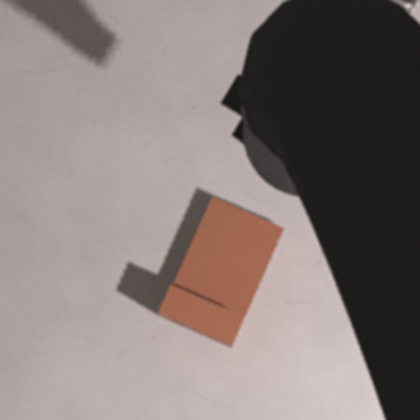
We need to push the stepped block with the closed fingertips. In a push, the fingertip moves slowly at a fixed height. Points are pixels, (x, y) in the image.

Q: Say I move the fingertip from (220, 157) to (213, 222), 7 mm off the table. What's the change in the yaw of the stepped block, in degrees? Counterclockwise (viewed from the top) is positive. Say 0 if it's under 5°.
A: 0
